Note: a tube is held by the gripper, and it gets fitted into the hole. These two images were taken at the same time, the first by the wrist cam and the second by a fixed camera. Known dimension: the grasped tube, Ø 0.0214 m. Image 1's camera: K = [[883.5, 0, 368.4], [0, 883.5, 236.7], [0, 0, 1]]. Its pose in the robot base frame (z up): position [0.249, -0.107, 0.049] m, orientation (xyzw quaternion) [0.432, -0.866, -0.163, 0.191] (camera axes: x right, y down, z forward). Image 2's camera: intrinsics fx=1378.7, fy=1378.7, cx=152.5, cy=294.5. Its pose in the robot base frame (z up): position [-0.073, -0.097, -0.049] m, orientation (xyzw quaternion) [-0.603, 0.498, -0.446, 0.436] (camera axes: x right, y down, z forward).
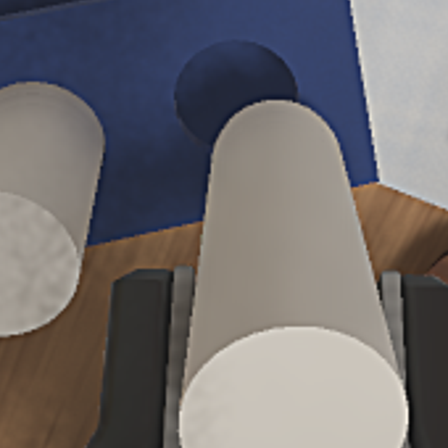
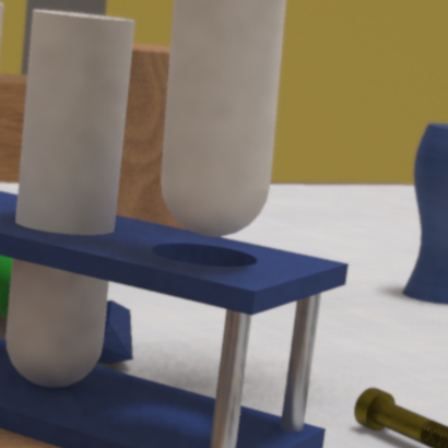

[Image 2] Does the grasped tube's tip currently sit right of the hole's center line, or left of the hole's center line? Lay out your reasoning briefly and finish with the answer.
Tip at x=211, y=235, hole at x=204, y=254
Gap along the axis ≈ 5.7 mm
Pushed straight in, it lands at x=207, y=263
Its miss has a component of 4.6 px right
Scale that way ≈ 4.97 px/mm
Offset = 4.6 / 4.97 = 0.9 mm
Answer: right

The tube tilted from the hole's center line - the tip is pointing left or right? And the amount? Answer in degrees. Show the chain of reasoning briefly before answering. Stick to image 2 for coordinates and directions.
Tip at x=211, y=235
30 mm back along its center line: x=223, y=82
If it were straight, that would be at x=228, y=83
The difference has a component of 5.6 px left
At about 5.18 px/mm, that's 5.6 / 5.18 = 1.1 mm
Its back end leans asin(1.1 / 30) = 2° that way, so its tip points right
Answer: 2 deg right

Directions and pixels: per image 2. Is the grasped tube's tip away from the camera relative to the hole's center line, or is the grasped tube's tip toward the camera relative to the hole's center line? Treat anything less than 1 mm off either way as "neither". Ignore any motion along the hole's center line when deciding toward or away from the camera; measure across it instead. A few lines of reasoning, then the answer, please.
Image 2: tip at x=211, y=235, hole at x=204, y=254
Image 1: tip at x=276, y=144, hole at x=237, y=101
Let g be the gap along the axis, d the offset away from image 2's camera, and s the offset to the right in image 2
s ≈ 0.9 mm
In image 2 it looks 3.9 mm out along the axis: 0.98 g + 0.19 d = 3.9
In image 1 it looks 8.5 mm out along the axis: 0.31 g - 0.82 d - 0.48 s = 8.5
Solving: g = 5.7 mm, d = -8.7 mm
Answer: toward

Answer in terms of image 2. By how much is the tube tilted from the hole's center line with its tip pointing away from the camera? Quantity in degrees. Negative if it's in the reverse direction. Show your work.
If it were straight, the tube would be seen about 80° from end-on
It's seen about 84° from end-on
Its back end leans 84 - 80 = 4° away from the camera, so its tip points toward the camera
Answer: -4
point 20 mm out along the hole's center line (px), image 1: x=244, y=141
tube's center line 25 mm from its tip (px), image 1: x=279, y=198
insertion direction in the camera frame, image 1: [-0.19, -0.45, 0.87]
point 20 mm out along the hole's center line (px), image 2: x=215, y=157
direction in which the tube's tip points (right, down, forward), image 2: [-0.07, 0.99, 0.15]
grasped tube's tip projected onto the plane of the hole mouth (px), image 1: x=273, y=133

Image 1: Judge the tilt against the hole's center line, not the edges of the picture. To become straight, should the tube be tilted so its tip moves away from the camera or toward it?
It should be tilted so its tip moves toward the camera.

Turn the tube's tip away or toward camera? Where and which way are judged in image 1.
toward

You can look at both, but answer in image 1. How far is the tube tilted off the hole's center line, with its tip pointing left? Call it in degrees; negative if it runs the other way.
-4

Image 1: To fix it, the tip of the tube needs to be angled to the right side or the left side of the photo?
It needs to be angled to the left side.
